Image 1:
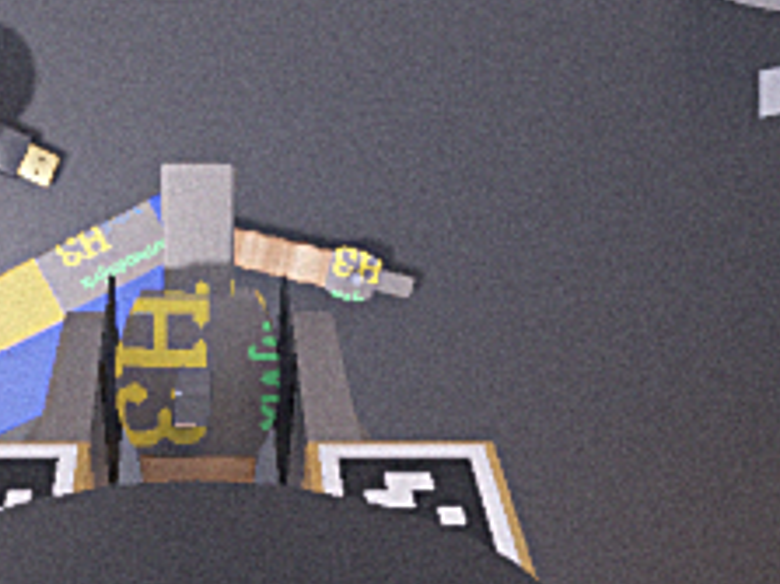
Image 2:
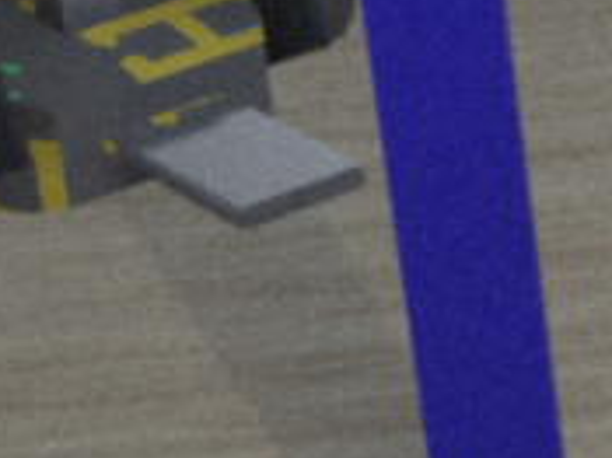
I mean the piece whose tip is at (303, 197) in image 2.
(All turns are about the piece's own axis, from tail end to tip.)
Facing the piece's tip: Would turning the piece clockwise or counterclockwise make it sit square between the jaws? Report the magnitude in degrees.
3° counterclockwise
